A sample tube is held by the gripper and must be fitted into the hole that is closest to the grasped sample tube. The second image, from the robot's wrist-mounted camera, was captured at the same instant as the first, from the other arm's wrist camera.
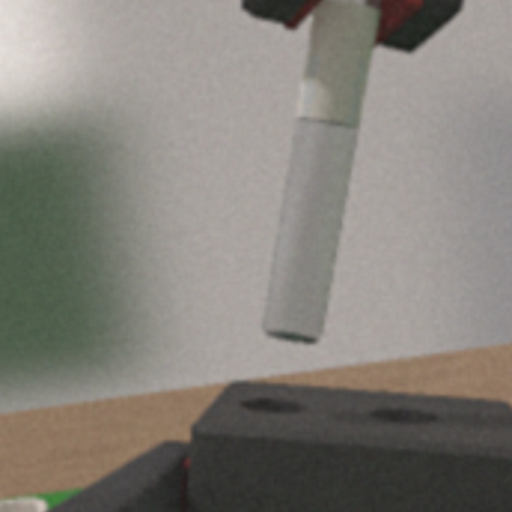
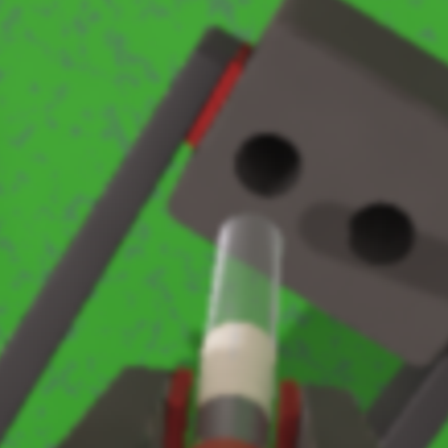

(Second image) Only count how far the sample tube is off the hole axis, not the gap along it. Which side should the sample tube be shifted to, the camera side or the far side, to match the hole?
The camera side, 7.3 mm.

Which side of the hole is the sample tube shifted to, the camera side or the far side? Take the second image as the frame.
The far side, 7.3 mm.

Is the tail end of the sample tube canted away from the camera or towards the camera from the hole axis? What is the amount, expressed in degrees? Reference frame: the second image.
3° away

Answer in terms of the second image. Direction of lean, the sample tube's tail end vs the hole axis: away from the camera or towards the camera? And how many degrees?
3° away
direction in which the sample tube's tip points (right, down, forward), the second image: [0.12, -0.47, 0.88]
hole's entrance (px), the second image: (267, 165)

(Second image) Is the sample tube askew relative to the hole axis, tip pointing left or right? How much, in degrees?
6° left
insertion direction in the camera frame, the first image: [-0.06, 0.98, 0.18]
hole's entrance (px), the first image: (273, 405)
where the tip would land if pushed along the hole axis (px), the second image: (261, 207)
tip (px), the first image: (291, 337)
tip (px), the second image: (251, 238)
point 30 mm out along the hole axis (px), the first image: (284, 220)
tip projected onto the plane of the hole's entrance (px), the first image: (286, 415)
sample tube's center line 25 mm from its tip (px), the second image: (242, 323)
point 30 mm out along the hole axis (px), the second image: (242, 240)
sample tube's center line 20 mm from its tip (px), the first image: (313, 207)

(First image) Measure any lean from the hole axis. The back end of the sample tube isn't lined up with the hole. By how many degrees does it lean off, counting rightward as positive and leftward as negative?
+6°

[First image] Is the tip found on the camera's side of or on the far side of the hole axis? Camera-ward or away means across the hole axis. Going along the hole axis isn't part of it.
camera's side
